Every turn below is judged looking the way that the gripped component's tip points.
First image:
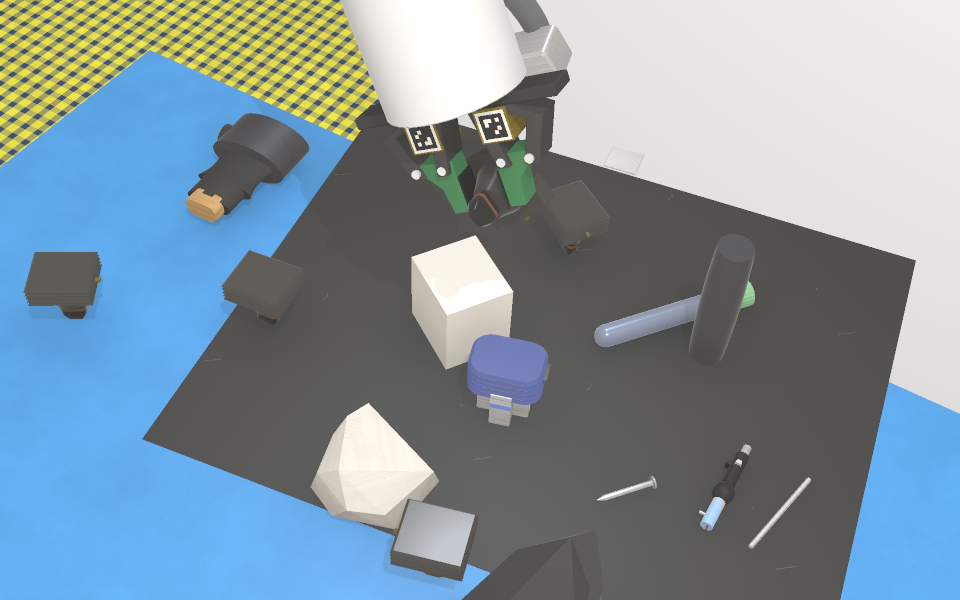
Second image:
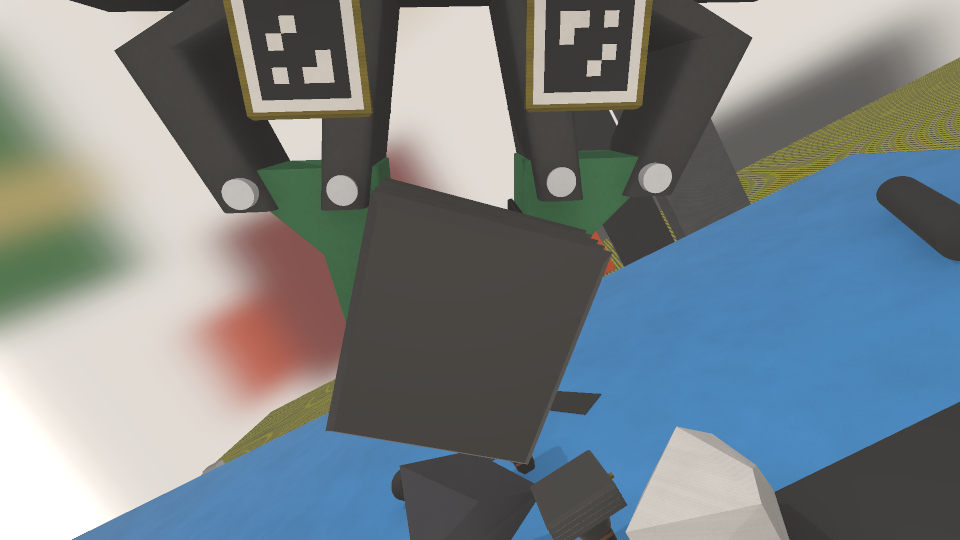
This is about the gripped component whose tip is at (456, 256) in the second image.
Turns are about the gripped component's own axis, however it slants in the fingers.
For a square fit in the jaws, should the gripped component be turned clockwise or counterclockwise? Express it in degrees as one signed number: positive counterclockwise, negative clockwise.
17
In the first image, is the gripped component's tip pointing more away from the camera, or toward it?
Toward
